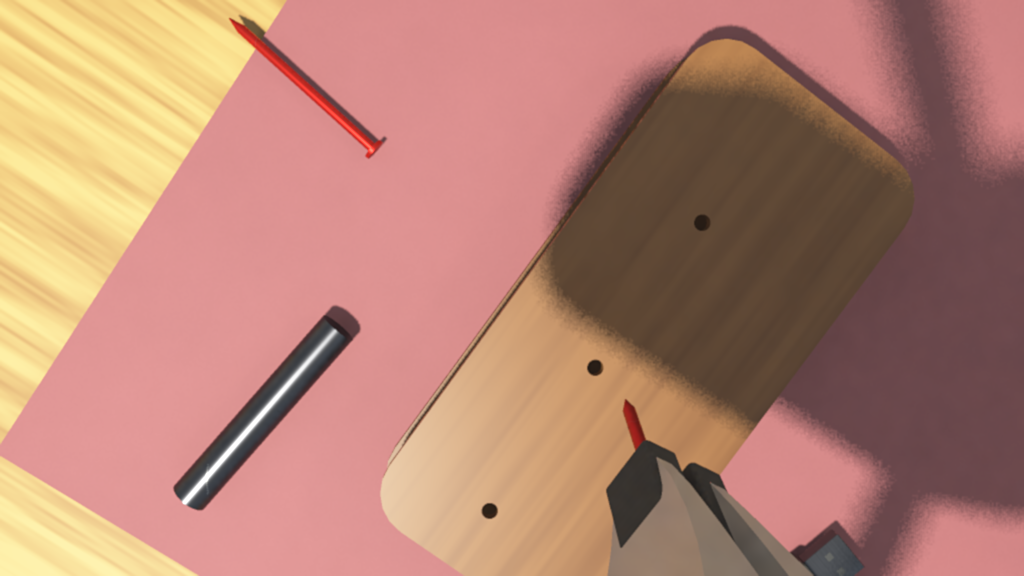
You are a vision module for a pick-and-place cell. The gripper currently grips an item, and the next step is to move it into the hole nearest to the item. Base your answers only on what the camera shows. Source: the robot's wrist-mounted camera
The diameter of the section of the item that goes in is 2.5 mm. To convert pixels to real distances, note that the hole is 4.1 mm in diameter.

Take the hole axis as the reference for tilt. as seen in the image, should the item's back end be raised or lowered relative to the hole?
it should be raised.
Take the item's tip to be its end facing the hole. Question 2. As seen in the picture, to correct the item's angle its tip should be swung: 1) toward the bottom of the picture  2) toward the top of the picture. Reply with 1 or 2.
1
